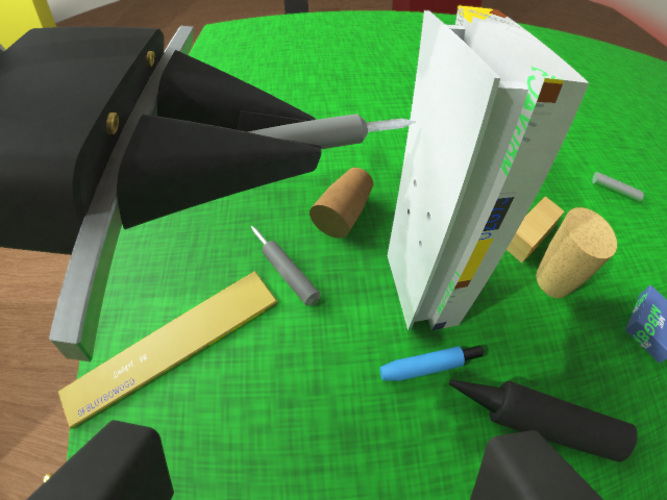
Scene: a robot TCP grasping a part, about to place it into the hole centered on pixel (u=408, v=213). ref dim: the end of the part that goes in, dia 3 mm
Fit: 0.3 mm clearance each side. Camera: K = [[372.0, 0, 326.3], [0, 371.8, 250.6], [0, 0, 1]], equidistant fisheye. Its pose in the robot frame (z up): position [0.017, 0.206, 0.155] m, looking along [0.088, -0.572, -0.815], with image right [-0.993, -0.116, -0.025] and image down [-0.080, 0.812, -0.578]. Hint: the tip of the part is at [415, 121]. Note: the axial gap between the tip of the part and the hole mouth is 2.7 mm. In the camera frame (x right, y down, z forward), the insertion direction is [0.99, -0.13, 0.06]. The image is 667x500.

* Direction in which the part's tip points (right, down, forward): [0.97, -0.20, 0.11]

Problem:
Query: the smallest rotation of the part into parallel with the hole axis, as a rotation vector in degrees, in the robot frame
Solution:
[0, 0, -5]
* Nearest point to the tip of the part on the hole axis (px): [402, 213]

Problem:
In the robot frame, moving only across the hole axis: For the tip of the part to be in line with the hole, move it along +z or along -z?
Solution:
-z

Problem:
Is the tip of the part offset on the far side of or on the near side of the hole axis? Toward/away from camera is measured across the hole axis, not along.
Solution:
Near side

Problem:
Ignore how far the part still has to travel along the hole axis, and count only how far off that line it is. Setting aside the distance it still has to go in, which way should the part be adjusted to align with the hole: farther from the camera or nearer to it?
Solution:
Farther

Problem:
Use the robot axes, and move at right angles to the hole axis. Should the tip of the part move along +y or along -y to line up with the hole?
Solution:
+y

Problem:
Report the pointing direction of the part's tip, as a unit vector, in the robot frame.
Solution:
[-0.94, -0.34, 0.00]

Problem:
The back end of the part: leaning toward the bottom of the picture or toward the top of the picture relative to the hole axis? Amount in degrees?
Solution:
Down, 3°

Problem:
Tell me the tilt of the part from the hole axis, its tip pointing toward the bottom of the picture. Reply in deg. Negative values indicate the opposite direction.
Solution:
-3
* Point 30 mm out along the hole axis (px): [331, 222]

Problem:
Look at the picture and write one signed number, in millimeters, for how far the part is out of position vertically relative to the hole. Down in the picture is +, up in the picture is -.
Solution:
-31 mm

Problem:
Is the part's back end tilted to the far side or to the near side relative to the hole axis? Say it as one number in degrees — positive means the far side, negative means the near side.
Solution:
-3

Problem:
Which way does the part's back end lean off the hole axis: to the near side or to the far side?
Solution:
Near side
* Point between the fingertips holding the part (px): [316, 143]
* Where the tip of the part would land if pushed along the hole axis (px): [423, 121]
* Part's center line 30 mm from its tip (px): [319, 134]
